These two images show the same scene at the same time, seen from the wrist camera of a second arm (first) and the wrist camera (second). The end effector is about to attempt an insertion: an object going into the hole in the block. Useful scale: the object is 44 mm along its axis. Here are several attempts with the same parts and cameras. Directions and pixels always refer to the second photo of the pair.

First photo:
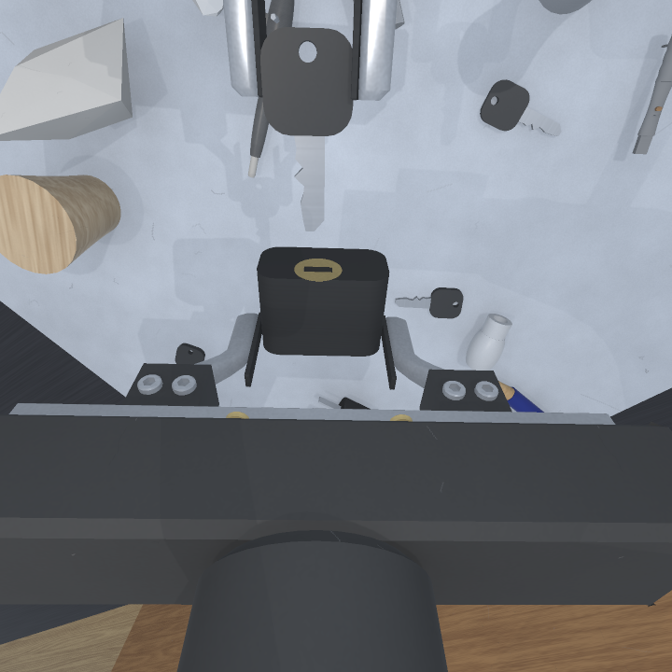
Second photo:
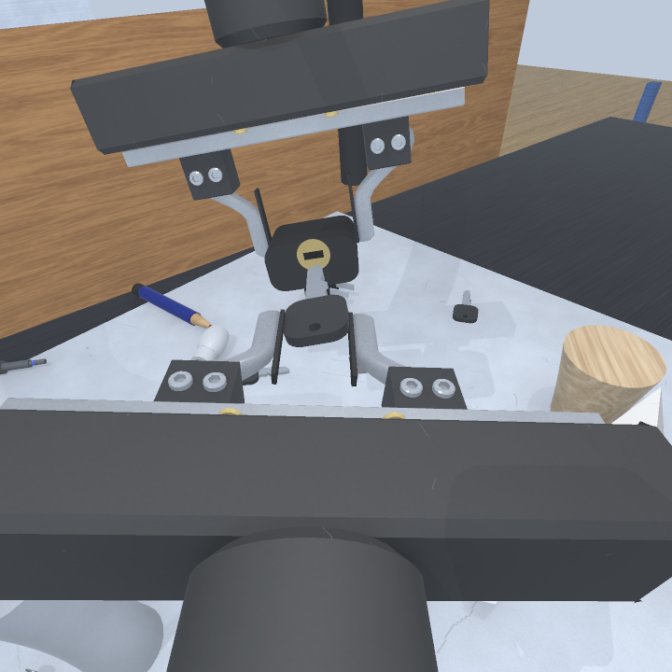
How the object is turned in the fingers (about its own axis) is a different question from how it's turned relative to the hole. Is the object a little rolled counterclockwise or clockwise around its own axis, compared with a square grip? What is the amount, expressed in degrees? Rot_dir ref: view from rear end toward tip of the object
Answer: 14.7 deg counterclockwise
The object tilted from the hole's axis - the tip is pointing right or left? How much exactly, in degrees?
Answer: 2.7 deg left
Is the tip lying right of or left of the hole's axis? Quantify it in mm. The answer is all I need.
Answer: 3 mm right
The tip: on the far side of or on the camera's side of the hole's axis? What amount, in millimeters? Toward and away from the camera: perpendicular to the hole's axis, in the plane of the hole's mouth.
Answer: 0 mm
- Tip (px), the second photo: [318, 267]
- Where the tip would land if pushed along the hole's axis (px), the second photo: [319, 256]
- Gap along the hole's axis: 11 mm

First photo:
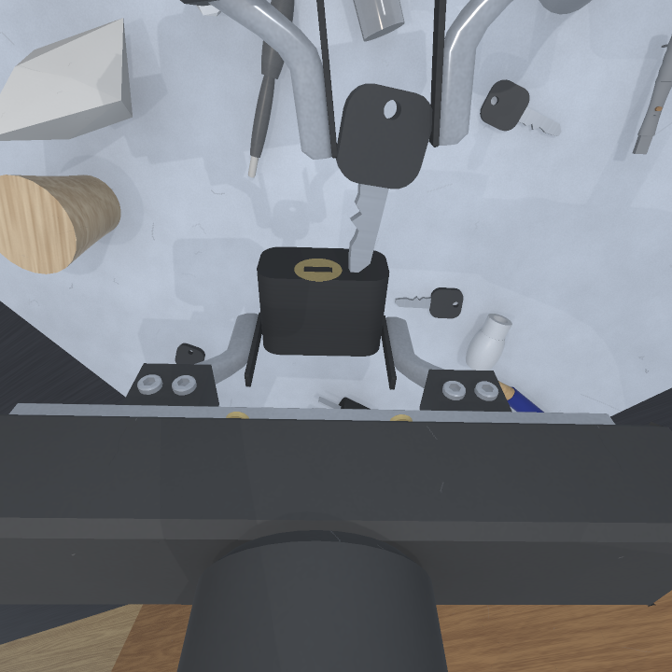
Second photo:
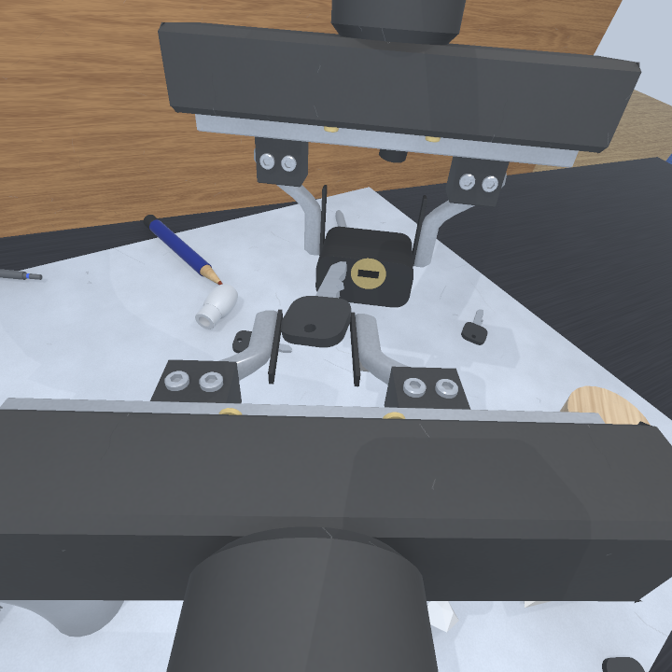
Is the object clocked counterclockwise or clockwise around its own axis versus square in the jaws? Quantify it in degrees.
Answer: 9.2 deg counterclockwise
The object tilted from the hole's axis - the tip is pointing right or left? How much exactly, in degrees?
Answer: 8.3 deg right
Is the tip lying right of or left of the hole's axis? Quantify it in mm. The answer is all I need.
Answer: 10 mm left
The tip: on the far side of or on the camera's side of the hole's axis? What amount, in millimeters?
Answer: 4 mm to the camera's side
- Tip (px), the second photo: [343, 264]
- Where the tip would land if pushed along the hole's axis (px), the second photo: [344, 261]
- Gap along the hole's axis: 2 mm

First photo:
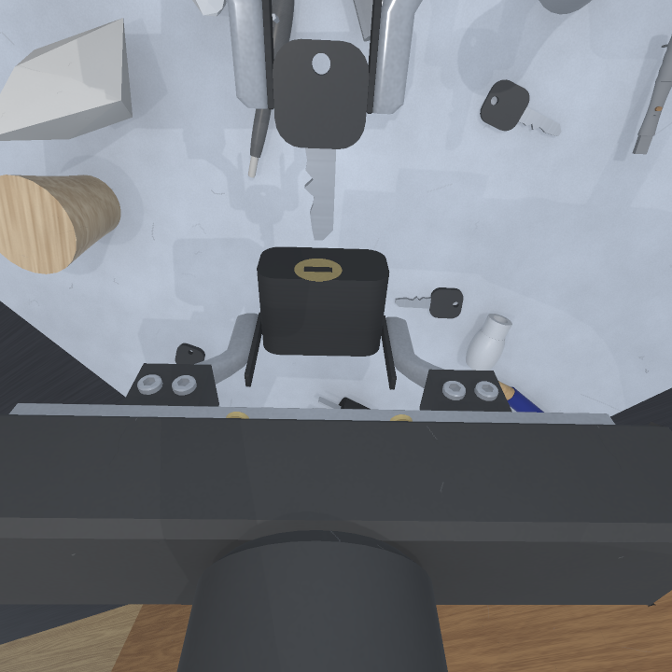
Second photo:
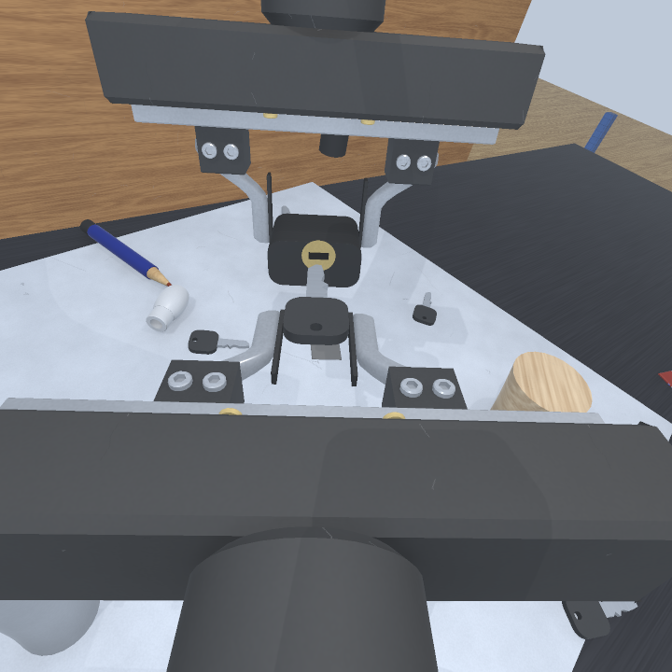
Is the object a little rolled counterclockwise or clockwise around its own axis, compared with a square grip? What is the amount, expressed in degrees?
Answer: 0.0 deg
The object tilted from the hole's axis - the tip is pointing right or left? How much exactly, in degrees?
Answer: 0.0 deg
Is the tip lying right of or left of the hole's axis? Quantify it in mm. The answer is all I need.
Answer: 0 mm
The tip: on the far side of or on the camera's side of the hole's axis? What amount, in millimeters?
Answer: 0 mm
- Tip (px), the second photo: [318, 267]
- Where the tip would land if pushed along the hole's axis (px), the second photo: [318, 256]
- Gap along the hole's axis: 10 mm
